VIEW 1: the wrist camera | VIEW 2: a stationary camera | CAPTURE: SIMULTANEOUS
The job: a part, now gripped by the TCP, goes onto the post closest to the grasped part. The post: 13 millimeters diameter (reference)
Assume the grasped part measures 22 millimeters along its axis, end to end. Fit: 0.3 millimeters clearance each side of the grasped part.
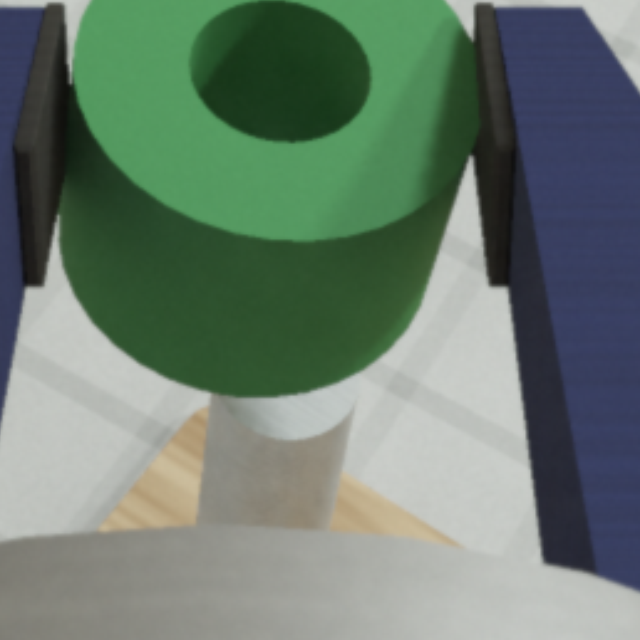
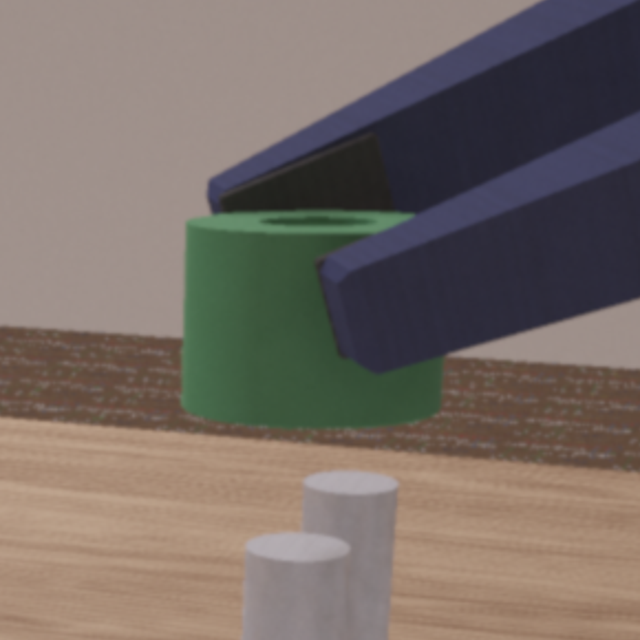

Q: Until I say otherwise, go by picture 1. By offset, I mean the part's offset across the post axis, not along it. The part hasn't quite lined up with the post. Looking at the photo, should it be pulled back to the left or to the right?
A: It should be pulled back to the right.

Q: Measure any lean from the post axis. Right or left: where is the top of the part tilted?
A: right

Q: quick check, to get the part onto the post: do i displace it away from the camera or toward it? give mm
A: toward the camera, 0.8 mm
